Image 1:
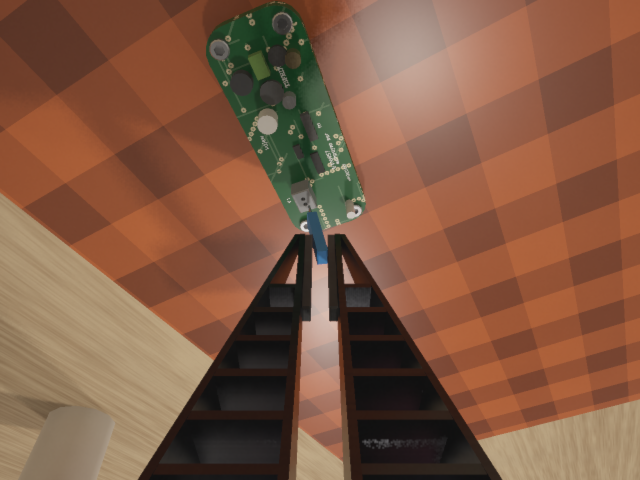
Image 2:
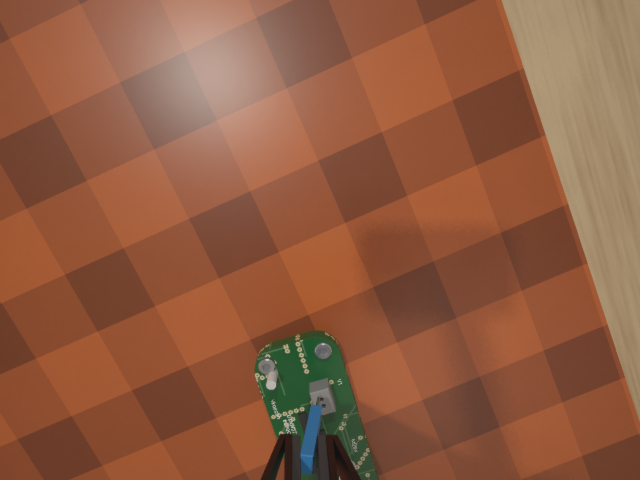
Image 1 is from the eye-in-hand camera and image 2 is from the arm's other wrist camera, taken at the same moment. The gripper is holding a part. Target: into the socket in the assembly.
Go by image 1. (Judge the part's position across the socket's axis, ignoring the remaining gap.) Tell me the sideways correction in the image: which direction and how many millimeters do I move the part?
Left, 2 mm

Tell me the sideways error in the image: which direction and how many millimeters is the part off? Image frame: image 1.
Right, 2 mm

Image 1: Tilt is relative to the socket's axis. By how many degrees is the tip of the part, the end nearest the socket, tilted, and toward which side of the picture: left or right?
7° to the left

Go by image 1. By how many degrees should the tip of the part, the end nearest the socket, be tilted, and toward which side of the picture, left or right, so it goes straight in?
7° to the right

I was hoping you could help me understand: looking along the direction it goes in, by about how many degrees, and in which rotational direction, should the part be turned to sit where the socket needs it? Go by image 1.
20° counterclockwise

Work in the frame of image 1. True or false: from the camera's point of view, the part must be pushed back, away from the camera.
False

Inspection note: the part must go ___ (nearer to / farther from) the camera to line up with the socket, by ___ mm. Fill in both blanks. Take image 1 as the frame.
Nearer to, 2 mm

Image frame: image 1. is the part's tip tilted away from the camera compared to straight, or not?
yes

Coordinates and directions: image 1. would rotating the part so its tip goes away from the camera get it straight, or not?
no
